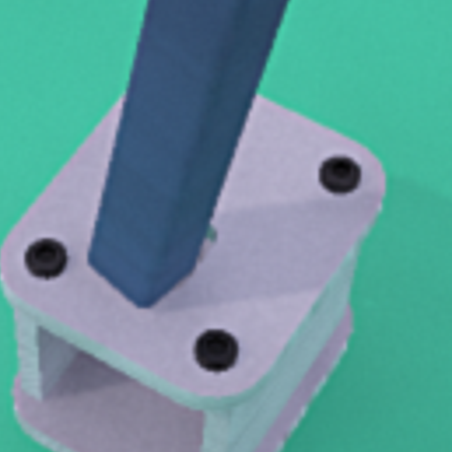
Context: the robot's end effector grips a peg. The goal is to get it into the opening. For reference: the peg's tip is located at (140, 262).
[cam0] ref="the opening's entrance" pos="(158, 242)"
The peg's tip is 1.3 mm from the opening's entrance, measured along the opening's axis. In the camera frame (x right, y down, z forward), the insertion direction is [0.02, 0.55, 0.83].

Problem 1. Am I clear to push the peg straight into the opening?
Not yet. Swing the peg's back end 8 deg to the left and 3 deg away from the viewer, pivoting on its tip. Twist it 10 deg anticlockwise, as seen from its back end. Move the peg 1.8 mm to the right and 3.6 mm away from the viewer. Then guide it straight in.
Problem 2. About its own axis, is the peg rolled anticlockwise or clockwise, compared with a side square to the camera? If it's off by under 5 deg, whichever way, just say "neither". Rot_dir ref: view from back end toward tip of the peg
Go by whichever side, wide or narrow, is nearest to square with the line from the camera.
clockwise
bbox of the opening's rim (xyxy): [92, 188, 224, 298]
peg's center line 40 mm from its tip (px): (210, 25)
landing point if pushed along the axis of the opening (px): (140, 269)
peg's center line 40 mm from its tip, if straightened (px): (148, 2)
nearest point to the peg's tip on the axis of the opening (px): (159, 235)
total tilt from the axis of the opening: 8 deg
